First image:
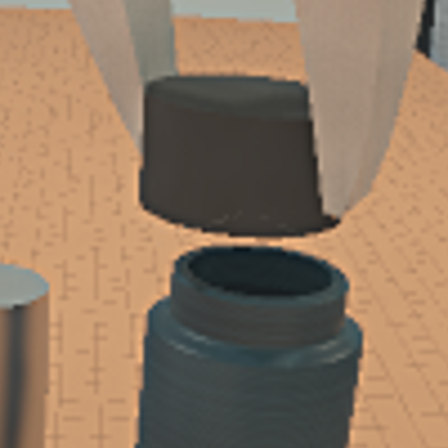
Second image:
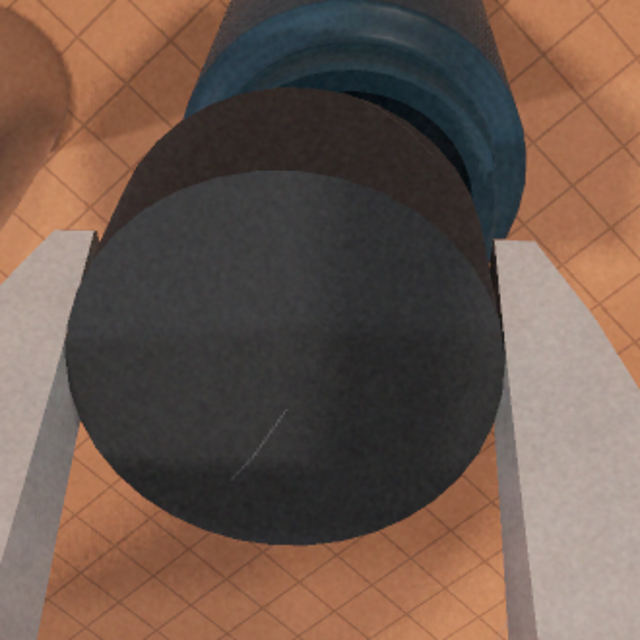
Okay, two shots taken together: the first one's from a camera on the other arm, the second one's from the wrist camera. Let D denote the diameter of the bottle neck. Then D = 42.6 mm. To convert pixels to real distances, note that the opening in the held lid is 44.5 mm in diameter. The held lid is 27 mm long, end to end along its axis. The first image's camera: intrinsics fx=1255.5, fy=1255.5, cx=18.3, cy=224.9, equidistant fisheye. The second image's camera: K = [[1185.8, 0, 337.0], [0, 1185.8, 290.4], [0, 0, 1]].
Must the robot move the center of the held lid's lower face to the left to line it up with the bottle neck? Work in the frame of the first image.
no
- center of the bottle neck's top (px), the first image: x=261, y=271
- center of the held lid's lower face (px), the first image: x=240, y=206
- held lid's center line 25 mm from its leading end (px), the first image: x=249, y=102
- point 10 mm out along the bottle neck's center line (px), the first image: x=265, y=231
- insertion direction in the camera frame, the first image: [-0.04, 0.95, 0.31]
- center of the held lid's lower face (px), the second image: x=297, y=265
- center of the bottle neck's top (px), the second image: x=349, y=209
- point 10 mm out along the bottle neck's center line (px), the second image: x=348, y=239
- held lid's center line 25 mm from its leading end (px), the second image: x=285, y=365
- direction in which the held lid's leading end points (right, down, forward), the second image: [0.03, -0.47, 0.88]
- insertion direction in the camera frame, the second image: [0.03, -0.47, 0.88]
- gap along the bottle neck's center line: 14.7 mm
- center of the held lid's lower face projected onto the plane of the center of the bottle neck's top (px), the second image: x=303, y=218
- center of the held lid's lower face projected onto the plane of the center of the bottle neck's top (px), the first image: x=235, y=265
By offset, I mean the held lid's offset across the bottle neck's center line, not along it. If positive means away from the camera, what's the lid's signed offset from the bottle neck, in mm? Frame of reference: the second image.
+2.1 mm
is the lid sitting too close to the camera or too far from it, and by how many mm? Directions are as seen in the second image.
too far from the camera, 2.1 mm
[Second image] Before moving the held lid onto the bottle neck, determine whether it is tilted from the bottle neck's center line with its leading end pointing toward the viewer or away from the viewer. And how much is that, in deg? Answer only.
0°
